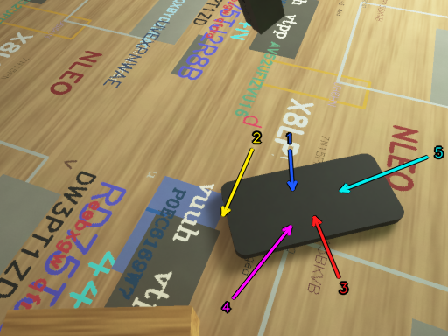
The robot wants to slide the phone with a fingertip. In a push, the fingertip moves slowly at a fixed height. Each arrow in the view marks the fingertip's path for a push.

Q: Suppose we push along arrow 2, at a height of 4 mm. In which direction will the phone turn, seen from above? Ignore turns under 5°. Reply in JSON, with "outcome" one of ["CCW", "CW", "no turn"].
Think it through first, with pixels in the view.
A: The push goes from [252, 149] to [223, 215].
In the view, it goes mostly down.
The center of mass is at [309, 202].
The push's line passes left of the center of mass.
Pushing down, left of the center of mass, turns it counterclockwise.
Answer: {"outcome": "CCW"}
